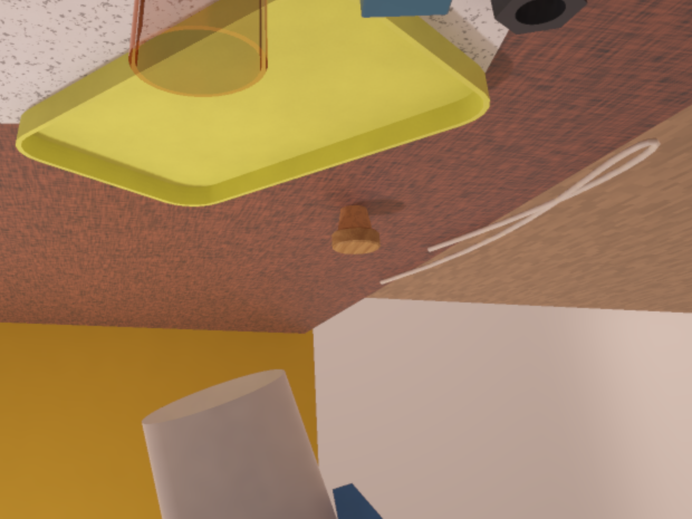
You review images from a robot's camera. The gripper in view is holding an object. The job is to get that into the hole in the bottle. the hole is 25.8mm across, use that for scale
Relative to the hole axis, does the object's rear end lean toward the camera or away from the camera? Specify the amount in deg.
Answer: 11 degrees away
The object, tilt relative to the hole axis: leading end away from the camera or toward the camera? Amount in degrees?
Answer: 11 degrees toward
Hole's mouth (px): [198, 64]
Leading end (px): [214, 395]
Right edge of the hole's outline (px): [261, 66]
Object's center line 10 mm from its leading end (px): [233, 461]
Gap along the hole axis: 61.8 mm
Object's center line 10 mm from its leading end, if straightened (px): [212, 467]
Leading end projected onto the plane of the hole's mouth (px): [222, 61]
